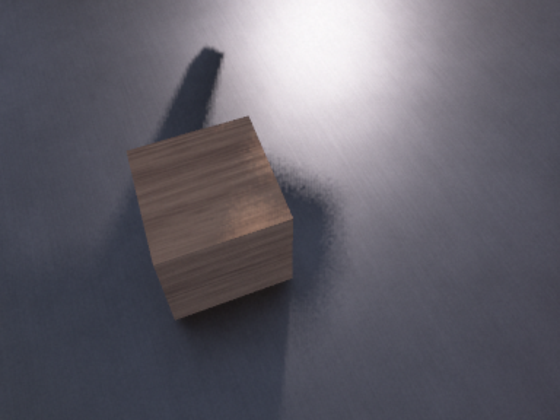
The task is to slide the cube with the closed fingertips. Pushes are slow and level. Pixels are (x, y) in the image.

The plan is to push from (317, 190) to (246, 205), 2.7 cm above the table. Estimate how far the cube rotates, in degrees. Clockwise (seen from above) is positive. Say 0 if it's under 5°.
0
